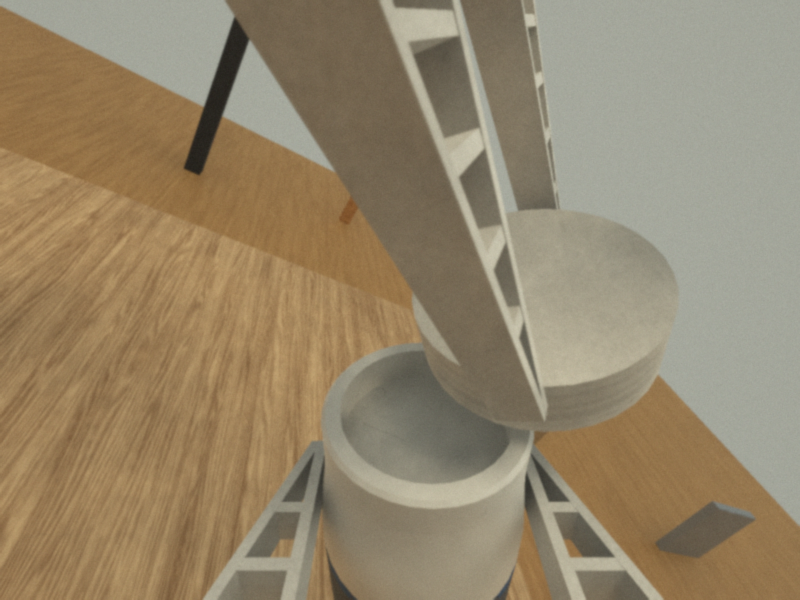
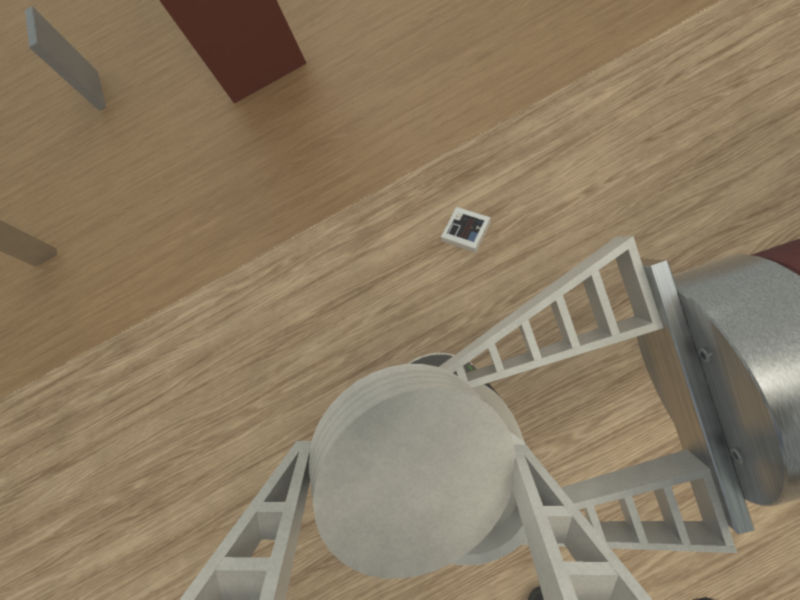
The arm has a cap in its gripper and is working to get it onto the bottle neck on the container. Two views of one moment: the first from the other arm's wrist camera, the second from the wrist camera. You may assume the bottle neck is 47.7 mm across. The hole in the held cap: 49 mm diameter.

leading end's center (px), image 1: (534, 329)
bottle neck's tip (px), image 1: (426, 406)
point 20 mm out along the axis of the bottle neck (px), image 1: (430, 336)
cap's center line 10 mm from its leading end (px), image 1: (533, 299)
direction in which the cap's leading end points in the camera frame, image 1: [0.22, 0.71, 0.66]
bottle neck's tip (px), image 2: (470, 495)
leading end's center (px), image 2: (403, 451)
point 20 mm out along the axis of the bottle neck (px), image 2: (483, 535)
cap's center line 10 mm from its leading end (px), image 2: (414, 472)
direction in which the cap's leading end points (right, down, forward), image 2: [-0.26, -0.21, 0.94]
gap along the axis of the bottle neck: 11.9 mm
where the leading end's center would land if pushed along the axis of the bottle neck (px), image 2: (402, 434)
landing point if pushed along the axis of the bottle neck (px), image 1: (526, 366)

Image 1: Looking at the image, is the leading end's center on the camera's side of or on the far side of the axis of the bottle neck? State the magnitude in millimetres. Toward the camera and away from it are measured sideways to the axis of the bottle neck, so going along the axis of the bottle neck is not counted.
19.3 mm to the far side

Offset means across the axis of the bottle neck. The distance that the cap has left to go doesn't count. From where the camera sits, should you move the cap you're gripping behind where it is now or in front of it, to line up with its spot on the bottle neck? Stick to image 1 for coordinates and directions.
In front

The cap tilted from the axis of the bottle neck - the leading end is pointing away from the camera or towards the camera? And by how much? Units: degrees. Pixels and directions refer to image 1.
14° away

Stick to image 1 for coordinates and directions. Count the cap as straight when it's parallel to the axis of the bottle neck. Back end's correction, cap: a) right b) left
a

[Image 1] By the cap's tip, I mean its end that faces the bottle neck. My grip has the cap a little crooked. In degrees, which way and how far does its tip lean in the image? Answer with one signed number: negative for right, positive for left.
-10°

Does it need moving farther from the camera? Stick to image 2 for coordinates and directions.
Yes.
